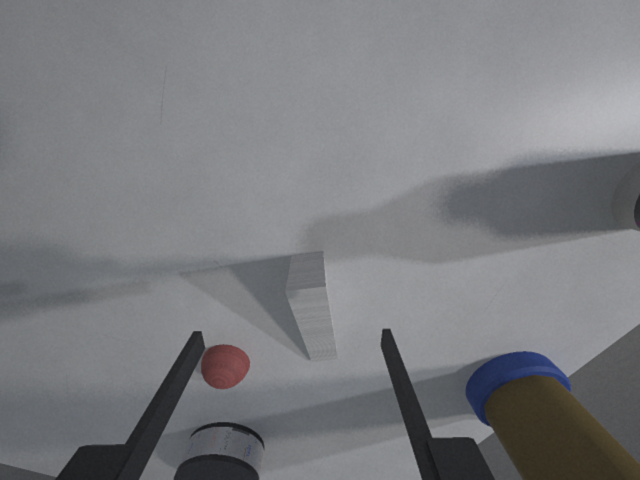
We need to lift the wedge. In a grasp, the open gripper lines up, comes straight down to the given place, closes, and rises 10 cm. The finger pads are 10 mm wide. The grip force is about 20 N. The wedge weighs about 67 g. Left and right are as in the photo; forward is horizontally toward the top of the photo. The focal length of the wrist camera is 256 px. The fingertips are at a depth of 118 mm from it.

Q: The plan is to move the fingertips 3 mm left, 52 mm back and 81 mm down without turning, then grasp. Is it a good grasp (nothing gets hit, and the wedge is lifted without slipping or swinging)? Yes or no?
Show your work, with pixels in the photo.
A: Open fingertips: (250, 313) and (348, 312)
Their height above the table: 8 mm
Way in: clear.
The fingers overlap it by 23 mm from their tips.
Width at the pads: 25 mm
Once gripped, the pads press on it head-on.
Weight: about 67 g
Center of mass: (314, 307), 12 mm horizontally from the middle of where it's gripped
The pads can hold that.
Answer: Yes
